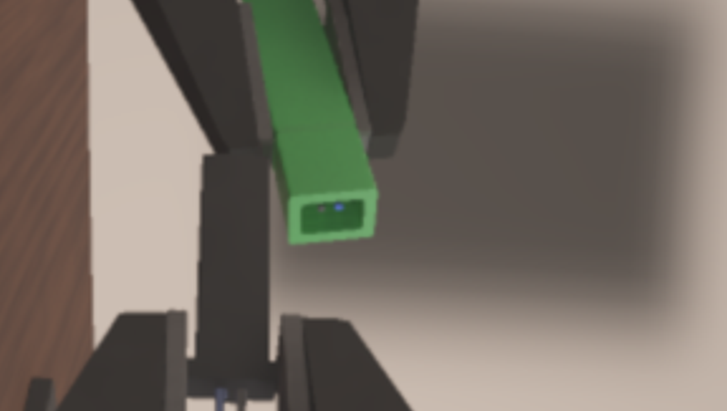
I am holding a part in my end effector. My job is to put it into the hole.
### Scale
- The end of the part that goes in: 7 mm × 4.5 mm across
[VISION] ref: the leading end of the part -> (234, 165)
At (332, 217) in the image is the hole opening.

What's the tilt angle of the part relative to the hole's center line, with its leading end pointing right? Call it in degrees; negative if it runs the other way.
10
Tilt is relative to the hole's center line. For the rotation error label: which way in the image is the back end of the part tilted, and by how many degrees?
Left, 10°
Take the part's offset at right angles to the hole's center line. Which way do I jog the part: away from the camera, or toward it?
away
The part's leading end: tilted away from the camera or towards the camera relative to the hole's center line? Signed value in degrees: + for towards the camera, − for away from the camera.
11
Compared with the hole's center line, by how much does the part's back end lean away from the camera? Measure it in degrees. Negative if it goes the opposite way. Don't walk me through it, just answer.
11
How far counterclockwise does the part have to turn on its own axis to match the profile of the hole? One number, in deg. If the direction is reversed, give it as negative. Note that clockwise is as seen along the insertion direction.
4
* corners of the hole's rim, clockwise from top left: (301, 204), (365, 198), (363, 229), (300, 235)
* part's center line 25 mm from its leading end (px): (231, 385)
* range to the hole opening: 12.4 cm
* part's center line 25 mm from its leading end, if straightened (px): (268, 351)
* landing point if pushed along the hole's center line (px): (230, 144)
